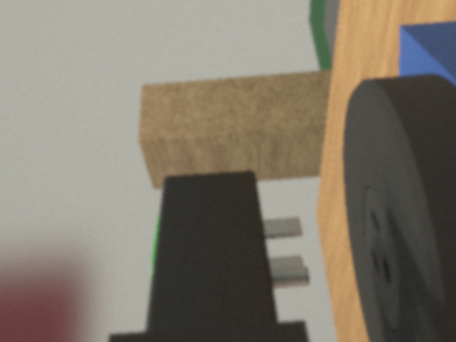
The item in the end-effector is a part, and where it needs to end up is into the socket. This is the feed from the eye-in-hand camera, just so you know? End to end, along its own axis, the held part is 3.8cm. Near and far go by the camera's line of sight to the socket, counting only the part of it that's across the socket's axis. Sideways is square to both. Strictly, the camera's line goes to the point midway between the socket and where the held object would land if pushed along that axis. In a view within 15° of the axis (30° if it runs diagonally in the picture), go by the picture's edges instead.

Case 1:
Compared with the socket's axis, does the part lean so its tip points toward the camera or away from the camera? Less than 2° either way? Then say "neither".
neither
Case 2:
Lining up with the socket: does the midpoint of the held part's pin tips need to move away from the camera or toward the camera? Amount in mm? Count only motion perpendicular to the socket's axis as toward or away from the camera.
toward, 0.3 mm
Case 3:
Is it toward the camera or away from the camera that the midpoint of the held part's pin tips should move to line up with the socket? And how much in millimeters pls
toward, 0.3 mm
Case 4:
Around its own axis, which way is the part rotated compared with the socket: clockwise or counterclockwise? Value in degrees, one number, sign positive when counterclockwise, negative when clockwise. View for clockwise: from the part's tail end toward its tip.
0
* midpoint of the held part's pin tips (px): (304, 259)
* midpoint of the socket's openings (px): (380, 254)
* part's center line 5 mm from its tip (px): (285, 260)
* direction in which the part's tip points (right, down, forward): [1.00, -0.09, -0.01]
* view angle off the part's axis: 85°
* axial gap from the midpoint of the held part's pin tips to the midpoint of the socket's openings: 19.6 mm
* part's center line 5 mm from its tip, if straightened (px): (285, 260)
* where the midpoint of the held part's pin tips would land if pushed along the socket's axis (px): (379, 253)
